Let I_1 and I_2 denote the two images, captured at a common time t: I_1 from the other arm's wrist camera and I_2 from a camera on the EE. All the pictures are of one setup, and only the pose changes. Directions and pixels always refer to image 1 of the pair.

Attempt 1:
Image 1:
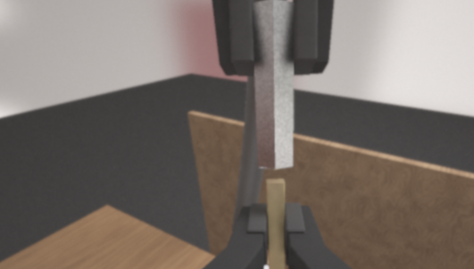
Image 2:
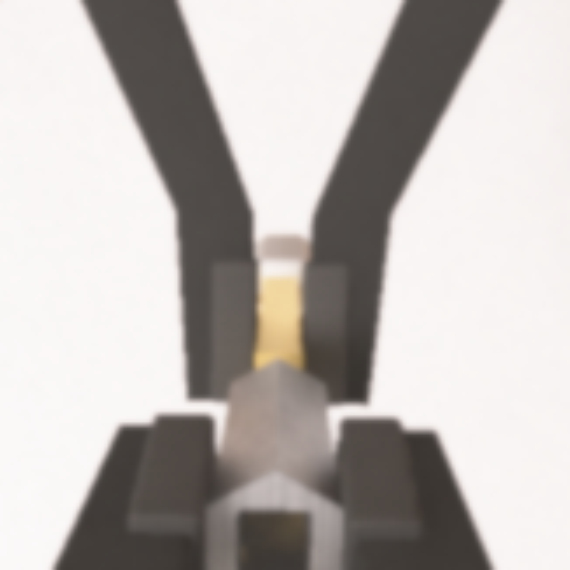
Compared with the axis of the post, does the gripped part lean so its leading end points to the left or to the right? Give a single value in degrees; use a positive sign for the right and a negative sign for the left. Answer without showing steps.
0
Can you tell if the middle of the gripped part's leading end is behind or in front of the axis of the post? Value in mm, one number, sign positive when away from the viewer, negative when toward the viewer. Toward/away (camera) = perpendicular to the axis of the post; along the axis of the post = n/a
3.1
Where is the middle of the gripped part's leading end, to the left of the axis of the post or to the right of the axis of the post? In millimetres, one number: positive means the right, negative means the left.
0.0
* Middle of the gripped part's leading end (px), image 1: (275, 165)

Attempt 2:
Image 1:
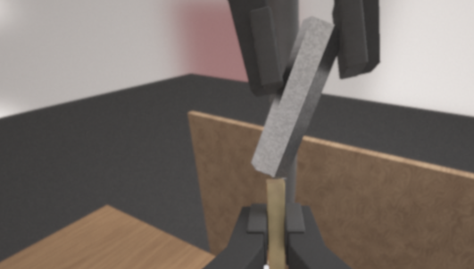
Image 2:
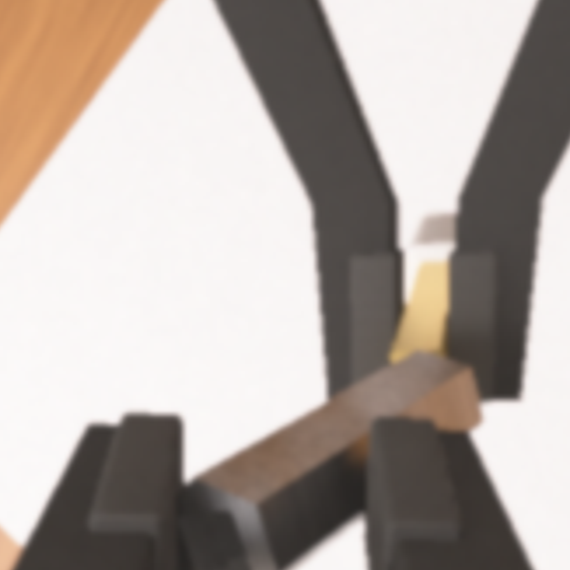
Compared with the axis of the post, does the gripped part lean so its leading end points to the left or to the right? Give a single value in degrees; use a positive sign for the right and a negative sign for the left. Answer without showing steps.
-22
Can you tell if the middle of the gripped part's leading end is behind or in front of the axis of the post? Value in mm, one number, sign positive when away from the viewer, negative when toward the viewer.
2.5
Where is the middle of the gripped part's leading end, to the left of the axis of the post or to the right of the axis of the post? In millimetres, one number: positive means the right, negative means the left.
-2.4
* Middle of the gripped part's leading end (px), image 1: (268, 171)

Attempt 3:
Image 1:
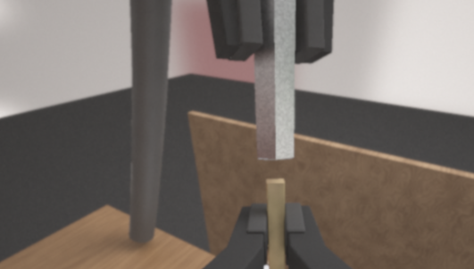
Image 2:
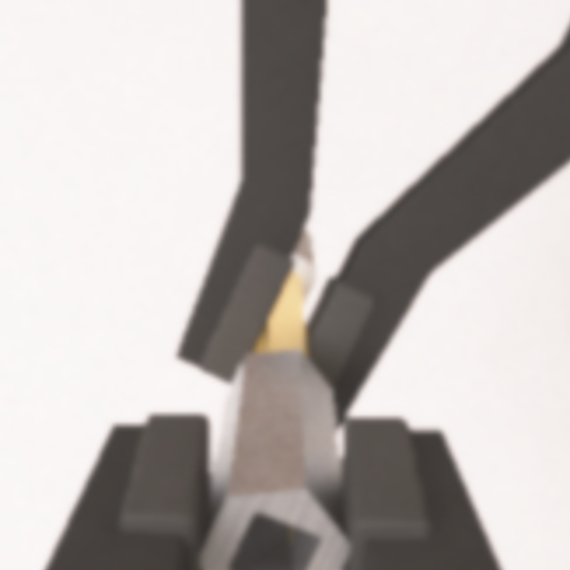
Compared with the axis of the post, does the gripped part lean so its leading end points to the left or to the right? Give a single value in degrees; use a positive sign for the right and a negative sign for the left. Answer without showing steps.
0
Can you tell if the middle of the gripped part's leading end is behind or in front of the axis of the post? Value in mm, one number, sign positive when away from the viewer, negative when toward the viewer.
0.0
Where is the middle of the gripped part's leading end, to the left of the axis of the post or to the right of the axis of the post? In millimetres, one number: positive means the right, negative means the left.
0.1
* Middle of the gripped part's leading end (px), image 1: (275, 156)

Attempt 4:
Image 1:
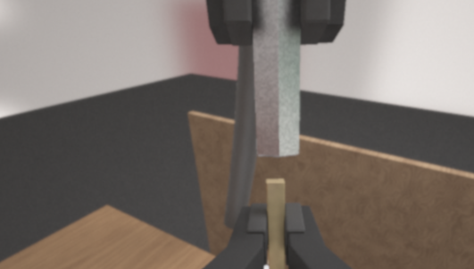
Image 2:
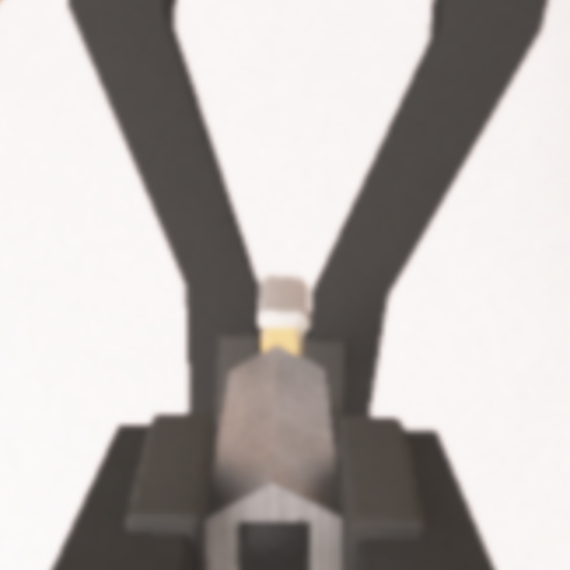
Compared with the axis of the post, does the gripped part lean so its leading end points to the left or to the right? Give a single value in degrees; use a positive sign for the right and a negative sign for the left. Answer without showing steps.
0
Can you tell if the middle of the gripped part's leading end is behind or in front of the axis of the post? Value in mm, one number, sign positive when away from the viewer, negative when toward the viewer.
-11.7
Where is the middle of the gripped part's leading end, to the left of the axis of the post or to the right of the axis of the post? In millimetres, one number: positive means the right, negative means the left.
0.7
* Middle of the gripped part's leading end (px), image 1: (277, 153)

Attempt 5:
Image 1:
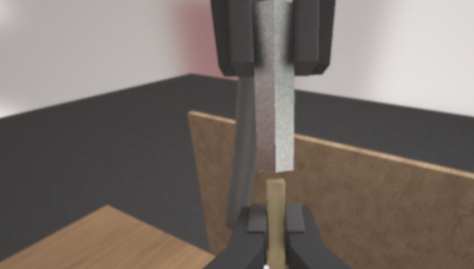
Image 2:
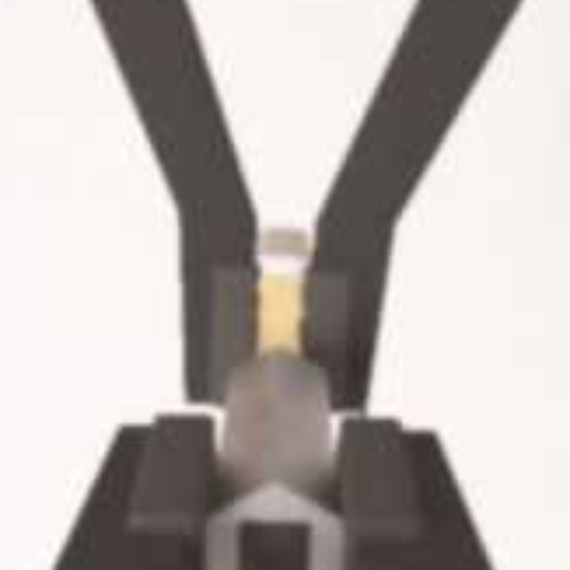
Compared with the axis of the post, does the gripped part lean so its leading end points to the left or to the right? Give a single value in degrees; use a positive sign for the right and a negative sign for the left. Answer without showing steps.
0
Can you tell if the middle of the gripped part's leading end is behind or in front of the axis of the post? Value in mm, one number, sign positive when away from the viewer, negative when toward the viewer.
0.0
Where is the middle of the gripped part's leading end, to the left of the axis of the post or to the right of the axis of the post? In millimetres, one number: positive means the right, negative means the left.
0.0
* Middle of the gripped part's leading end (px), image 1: (275, 168)

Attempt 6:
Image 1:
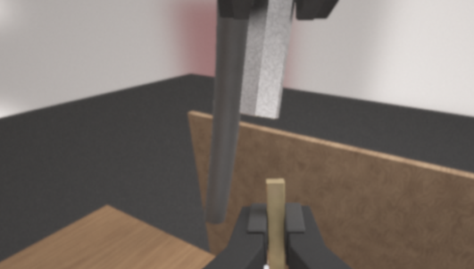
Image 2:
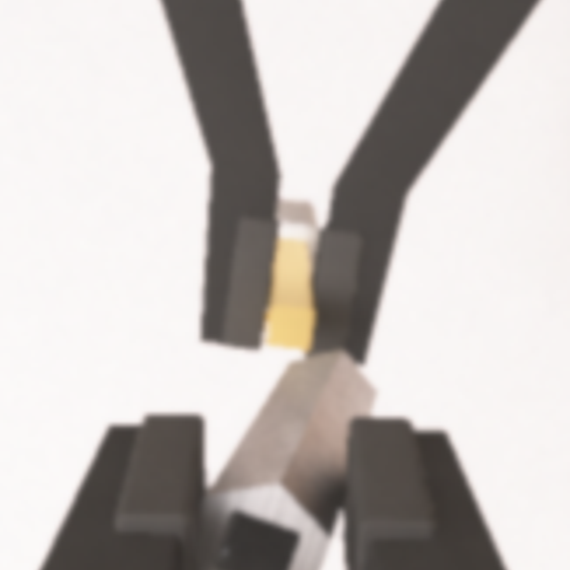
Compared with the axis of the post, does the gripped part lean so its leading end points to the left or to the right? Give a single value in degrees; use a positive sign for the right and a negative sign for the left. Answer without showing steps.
-10
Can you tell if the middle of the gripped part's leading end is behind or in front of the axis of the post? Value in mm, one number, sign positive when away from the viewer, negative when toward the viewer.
3.3
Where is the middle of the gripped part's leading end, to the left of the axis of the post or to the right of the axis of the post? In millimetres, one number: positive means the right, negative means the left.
-5.1
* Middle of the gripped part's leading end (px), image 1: (259, 116)
